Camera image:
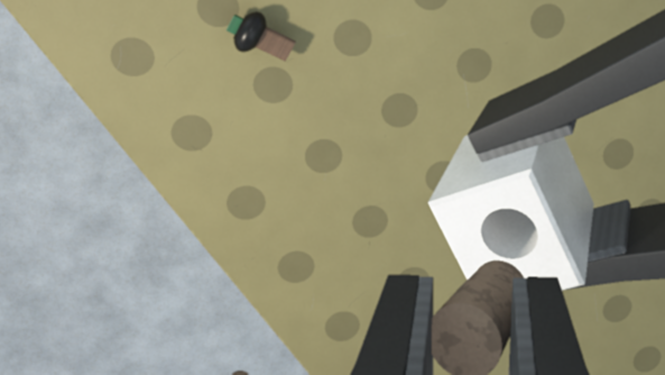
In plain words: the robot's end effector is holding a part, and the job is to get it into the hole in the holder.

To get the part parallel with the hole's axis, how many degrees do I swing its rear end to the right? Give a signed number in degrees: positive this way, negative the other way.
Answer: 9

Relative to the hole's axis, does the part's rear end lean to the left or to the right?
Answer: Left

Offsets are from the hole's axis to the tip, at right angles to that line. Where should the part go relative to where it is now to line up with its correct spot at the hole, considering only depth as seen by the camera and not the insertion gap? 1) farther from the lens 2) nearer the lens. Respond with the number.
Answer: 1

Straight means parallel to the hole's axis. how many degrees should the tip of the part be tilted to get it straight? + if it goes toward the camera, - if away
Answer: +11°

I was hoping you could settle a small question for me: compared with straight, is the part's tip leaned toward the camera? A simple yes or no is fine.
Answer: No
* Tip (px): (499, 287)
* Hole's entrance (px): (509, 233)
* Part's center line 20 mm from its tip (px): (468, 334)
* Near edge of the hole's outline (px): (516, 209)
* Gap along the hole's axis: 20.3 mm
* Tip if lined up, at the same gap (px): (492, 289)
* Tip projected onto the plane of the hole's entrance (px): (516, 232)
